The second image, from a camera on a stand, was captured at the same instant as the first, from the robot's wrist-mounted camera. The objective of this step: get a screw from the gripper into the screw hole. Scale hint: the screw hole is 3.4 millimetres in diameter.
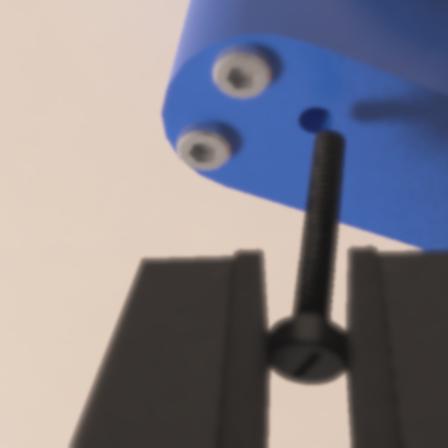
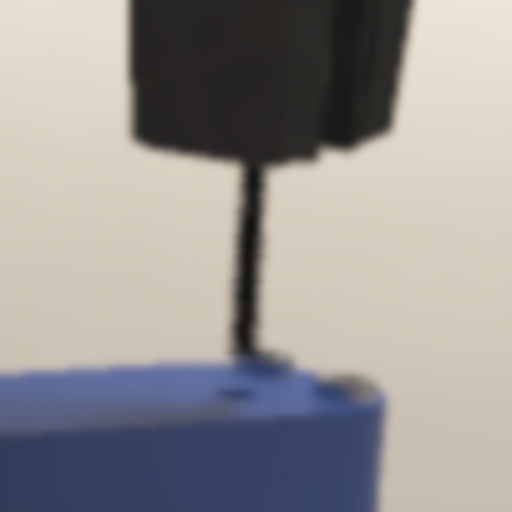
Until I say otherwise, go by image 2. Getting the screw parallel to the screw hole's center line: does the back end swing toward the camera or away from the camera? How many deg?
Toward, 6.3 deg

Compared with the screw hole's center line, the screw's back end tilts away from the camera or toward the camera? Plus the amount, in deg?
Away, 6.3 deg

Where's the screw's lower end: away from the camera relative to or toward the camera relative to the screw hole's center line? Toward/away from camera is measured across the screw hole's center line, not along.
Toward

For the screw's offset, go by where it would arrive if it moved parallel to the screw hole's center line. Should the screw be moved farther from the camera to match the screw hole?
Yes
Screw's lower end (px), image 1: (330, 139)
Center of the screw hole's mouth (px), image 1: (316, 120)
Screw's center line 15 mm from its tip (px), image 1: (314, 285)
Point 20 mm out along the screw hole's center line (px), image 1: (316, 303)
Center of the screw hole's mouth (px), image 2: (237, 394)
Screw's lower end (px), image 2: (242, 355)
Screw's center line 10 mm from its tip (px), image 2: (250, 230)
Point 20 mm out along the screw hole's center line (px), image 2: (257, 149)
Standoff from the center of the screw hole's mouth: 0.35 cm
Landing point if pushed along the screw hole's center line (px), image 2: (239, 397)
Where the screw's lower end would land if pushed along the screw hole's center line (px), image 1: (329, 114)
